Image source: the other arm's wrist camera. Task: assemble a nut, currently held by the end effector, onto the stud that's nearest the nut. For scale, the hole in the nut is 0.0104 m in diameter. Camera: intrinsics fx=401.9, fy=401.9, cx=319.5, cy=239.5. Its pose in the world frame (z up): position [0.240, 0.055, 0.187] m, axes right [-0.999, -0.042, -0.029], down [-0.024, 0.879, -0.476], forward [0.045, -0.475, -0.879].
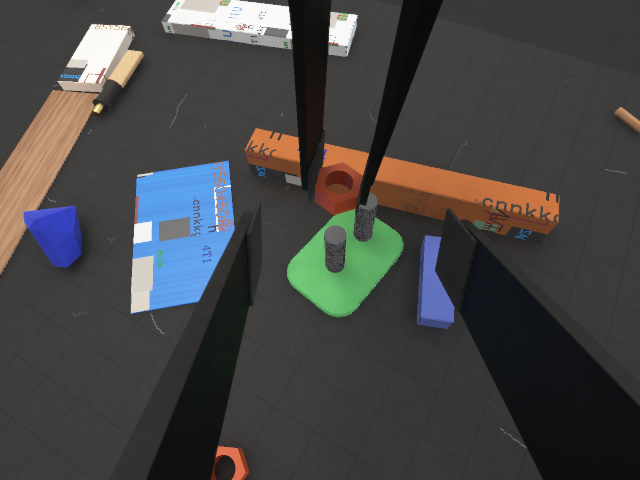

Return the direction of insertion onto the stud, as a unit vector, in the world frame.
[0.00, 0.00, -1.00]
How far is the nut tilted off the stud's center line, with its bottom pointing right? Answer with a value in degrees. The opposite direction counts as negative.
-3.3
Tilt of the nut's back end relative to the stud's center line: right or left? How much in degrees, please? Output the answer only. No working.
3.3° right
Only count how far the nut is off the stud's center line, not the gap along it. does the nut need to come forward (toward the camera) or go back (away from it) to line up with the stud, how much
forward, 3 mm
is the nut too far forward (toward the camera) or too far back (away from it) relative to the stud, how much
too far back, 3 mm
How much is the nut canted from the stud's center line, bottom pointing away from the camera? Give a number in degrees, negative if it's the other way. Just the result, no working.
1.5
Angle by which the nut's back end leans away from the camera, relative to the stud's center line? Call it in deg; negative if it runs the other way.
-1.5
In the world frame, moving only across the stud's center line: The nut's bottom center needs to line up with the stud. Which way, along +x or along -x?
+x
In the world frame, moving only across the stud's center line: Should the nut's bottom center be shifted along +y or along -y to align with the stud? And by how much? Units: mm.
3 mm +y
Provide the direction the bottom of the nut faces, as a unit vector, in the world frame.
[0.06, -0.02, -1.00]
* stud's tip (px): (335, 234)
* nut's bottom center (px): (337, 195)
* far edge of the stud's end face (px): (335, 224)
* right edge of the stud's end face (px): (346, 234)
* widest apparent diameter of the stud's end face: 22 px
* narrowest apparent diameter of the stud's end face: 19 px
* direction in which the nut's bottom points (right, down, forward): [-0.03, 0.45, 0.89]
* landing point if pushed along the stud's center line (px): (337, 229)
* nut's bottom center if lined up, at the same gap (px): (335, 200)
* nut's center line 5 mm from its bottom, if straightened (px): (337, 187)
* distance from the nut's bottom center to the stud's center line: 3 mm
